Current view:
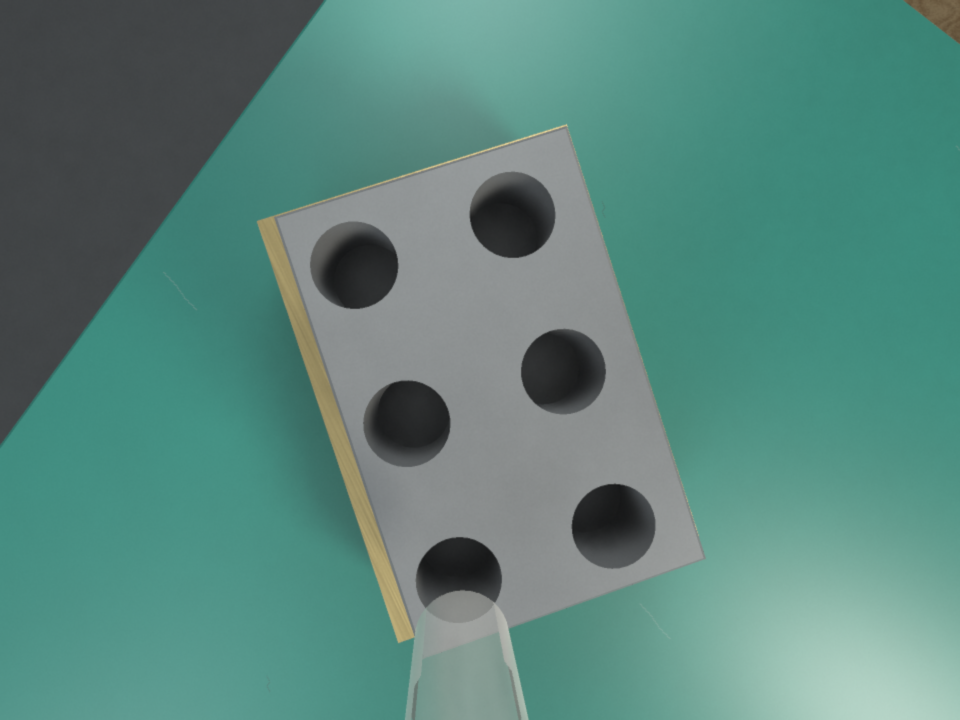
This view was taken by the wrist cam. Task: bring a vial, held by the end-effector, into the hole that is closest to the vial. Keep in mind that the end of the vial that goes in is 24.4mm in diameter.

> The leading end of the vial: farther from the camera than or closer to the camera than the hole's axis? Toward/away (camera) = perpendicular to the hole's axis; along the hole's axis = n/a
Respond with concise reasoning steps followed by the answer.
Tip at [461, 635], hole at [459, 580]
Gap along the axis ≈ 33.2 mm
Pushed straight in, it lands at [459, 586]
Its miss has a component of 6.7 px farther from the camera
Scale that way ≈ 3.16 px/mm
Offset = 6.7 / 3.16 = 2.1 mm
Answer: Farther
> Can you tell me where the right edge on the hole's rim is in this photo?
[501, 577]
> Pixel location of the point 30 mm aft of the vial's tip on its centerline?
[465, 702]
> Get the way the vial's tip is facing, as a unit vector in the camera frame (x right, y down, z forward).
[-0.05, -0.01, 1.00]
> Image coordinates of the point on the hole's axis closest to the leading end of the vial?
[461, 627]
